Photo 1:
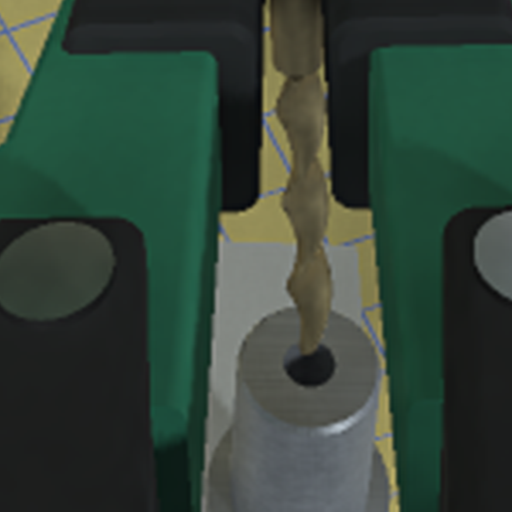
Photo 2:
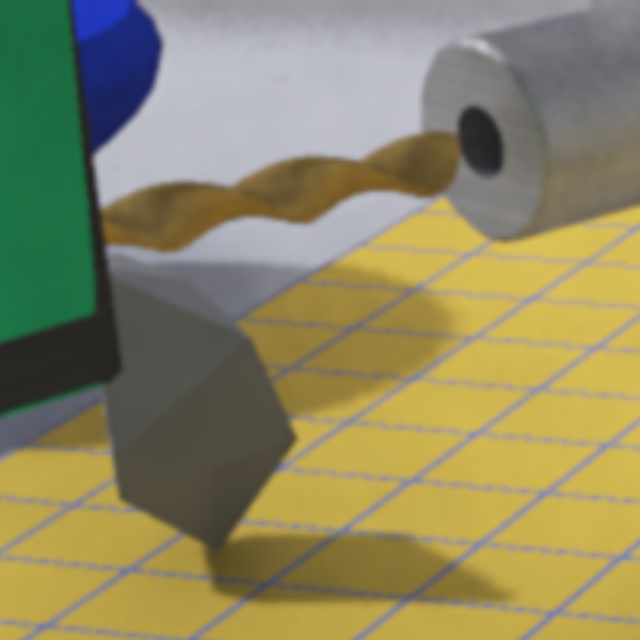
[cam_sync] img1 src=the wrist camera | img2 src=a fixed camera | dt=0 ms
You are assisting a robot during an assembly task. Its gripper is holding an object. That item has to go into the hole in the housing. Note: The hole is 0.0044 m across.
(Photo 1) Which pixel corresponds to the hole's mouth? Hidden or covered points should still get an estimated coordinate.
x=309, y=363
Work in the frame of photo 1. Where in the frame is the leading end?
x=311, y=335
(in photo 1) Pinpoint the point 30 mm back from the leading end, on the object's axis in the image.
x=297, y=58
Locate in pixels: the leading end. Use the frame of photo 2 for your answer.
x=448, y=161
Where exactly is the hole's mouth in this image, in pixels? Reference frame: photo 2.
x=480, y=142
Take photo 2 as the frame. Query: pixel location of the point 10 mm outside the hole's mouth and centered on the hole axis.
x=344, y=178
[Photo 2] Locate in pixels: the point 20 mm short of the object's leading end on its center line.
x=183, y=214
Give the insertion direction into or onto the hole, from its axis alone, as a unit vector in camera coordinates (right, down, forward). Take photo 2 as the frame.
[0.68, -0.34, 0.65]
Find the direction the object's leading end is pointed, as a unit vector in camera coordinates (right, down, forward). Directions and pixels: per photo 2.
[0.60, -0.30, 0.75]
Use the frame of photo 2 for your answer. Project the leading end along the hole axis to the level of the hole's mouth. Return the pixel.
x=481, y=152
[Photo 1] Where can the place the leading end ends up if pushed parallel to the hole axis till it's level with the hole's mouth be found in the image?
x=309, y=357
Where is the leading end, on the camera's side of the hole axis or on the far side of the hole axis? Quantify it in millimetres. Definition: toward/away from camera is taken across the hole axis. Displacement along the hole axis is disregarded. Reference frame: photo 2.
far side, 0.2 mm
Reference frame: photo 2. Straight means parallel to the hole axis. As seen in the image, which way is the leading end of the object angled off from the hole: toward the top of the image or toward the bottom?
bottom
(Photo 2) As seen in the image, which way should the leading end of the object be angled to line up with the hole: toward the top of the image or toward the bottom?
top
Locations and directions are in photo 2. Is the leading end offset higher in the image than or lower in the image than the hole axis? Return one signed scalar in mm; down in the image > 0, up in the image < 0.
0.6
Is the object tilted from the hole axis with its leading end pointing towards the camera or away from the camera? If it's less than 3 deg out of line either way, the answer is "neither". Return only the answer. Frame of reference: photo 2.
away
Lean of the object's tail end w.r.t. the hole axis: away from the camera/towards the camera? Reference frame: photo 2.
towards
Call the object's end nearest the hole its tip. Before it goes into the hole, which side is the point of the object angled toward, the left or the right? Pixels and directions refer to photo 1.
It's angled toward the right.
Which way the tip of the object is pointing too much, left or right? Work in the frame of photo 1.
It points too much to the right.
